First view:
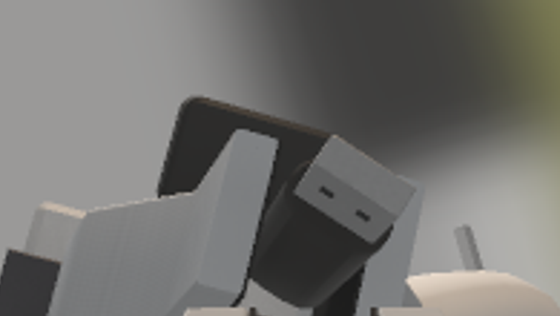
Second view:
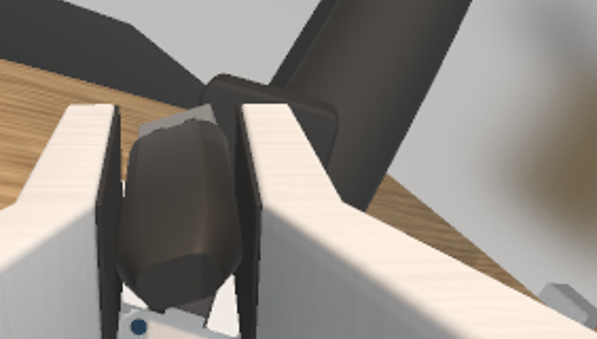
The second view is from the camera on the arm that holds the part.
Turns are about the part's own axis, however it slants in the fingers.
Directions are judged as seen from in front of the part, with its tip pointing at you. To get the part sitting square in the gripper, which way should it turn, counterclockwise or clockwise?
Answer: counterclockwise
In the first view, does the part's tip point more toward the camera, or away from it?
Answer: toward
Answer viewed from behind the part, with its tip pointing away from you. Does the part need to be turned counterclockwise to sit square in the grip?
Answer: no
